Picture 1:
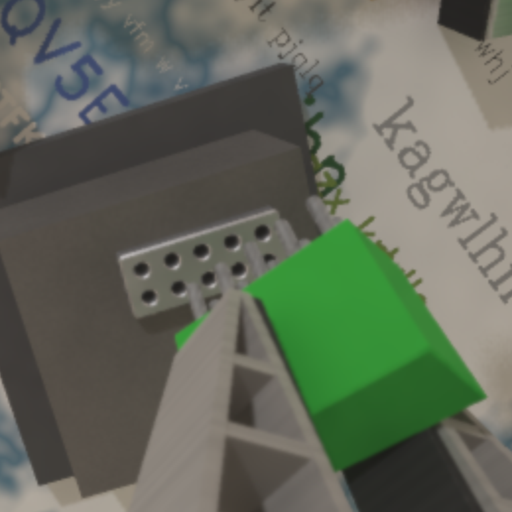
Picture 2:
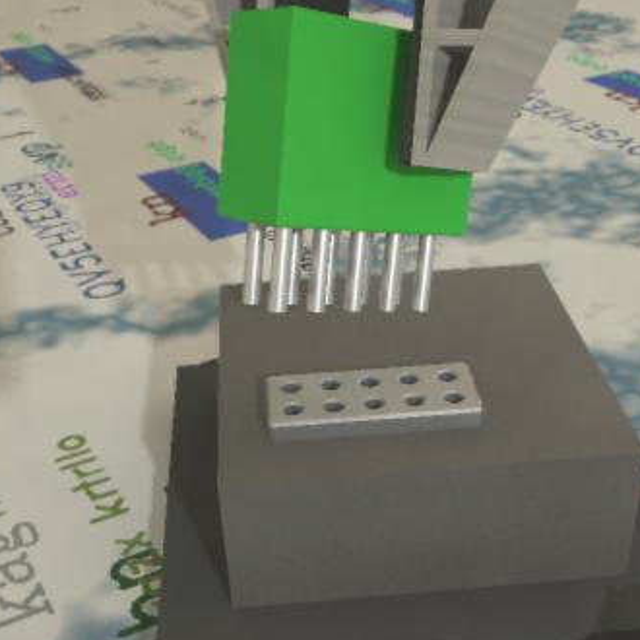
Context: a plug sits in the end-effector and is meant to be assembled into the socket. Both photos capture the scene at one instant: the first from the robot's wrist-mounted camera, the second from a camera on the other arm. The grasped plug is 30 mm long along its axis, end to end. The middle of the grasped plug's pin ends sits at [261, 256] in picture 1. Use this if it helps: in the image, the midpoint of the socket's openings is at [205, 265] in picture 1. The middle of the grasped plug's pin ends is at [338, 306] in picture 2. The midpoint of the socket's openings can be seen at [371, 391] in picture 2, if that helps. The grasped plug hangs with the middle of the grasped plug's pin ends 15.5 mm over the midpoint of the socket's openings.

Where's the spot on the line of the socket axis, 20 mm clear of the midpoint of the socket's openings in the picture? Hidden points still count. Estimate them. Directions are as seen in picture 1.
[252, 314]
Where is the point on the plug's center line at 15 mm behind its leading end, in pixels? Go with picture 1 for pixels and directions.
[296, 335]
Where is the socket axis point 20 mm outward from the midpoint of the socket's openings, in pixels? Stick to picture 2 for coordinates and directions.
[369, 246]
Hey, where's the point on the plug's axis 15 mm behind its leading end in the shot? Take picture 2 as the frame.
[351, 170]
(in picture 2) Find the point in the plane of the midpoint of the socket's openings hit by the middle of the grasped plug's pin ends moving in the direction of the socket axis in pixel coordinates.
[342, 419]
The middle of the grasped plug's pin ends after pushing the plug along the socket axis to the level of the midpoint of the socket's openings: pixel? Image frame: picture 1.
[223, 225]
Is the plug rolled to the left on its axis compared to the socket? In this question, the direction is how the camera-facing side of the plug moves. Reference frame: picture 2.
no
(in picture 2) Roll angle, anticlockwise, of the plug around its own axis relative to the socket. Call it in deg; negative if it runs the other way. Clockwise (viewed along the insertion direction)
32
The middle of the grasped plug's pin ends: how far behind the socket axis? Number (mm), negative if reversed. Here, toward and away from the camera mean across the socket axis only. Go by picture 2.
-6.2
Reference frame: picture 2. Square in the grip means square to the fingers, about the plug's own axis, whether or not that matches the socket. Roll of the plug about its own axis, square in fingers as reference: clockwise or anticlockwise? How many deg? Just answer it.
19° clockwise
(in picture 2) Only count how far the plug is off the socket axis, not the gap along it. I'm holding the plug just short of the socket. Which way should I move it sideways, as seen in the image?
Right.
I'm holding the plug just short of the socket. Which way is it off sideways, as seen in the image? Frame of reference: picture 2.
Left.
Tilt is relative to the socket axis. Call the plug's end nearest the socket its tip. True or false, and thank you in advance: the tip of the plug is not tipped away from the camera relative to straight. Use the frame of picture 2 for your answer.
True
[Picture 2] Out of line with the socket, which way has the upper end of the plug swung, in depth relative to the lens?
Away from the lens
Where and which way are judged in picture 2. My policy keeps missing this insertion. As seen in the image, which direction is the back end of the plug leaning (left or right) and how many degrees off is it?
Right, 7 degrees
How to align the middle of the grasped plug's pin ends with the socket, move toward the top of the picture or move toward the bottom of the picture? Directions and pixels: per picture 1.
down
